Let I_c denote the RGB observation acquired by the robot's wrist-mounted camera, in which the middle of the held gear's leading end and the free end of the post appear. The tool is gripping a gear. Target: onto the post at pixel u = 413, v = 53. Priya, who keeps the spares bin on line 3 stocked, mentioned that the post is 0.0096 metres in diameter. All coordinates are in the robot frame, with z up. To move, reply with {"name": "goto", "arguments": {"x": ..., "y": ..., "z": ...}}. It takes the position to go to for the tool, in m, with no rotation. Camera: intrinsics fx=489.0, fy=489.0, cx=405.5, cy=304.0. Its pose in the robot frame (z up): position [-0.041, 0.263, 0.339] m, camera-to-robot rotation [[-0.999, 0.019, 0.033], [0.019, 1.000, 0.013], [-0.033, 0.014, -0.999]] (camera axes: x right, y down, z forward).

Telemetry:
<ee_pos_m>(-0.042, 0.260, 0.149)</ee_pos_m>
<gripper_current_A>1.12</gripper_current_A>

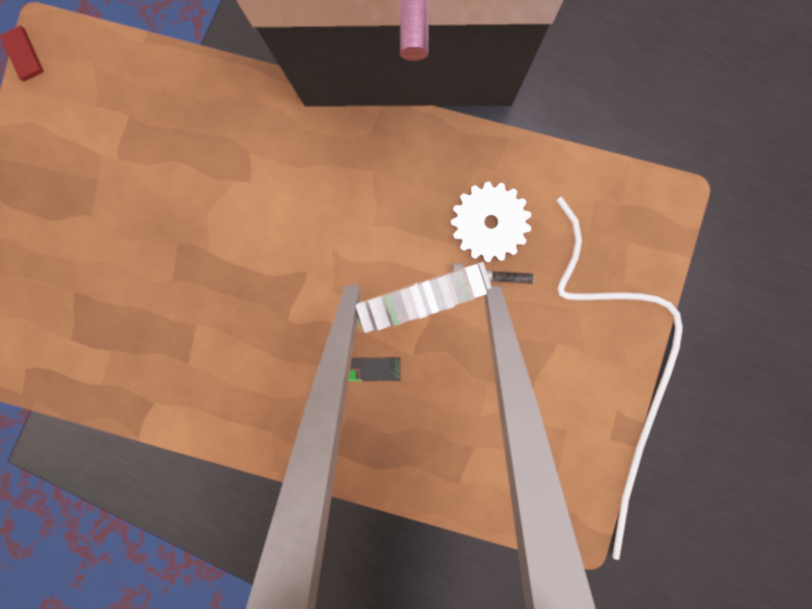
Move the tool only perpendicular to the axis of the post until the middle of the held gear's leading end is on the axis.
{"name": "goto", "arguments": {"x": -0.041, "y": 0.260, "z": 0.172}}
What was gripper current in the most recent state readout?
1.12 A
